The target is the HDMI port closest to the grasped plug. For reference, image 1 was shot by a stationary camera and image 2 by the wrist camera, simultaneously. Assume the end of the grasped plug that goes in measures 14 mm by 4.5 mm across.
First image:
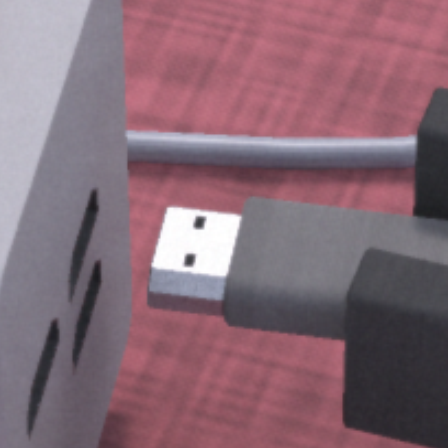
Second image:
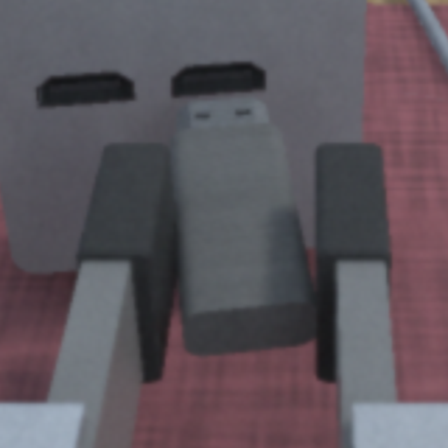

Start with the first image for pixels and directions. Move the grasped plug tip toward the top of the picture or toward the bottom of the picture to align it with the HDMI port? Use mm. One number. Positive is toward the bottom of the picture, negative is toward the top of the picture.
-0.2
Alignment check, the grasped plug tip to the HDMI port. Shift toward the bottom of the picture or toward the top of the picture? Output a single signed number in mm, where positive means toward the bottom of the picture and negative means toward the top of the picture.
-0.2
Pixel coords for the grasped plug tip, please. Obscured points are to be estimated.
(158, 250)
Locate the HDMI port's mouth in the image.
(83, 239)
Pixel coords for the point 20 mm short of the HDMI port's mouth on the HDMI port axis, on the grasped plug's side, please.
(254, 261)
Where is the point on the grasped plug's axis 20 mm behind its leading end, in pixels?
(330, 272)
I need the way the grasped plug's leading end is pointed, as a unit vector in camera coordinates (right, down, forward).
[-0.99, -0.13, 0.08]
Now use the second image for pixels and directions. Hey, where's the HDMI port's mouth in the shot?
(218, 78)
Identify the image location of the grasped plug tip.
(221, 110)
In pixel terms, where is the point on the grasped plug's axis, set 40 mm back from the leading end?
(246, 292)
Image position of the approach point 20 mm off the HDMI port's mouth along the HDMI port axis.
(228, 153)
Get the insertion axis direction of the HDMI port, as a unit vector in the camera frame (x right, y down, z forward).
[-0.14, -0.52, 0.84]
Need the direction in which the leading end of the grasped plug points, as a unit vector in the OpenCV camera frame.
[-0.15, -0.51, 0.85]
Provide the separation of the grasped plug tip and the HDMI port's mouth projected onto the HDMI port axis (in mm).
8.9 mm
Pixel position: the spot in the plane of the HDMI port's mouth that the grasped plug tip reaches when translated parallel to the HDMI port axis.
(217, 79)
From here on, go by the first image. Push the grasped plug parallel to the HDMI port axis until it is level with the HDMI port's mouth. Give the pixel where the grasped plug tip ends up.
(82, 240)
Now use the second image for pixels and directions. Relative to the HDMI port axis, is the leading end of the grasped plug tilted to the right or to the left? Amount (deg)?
0°
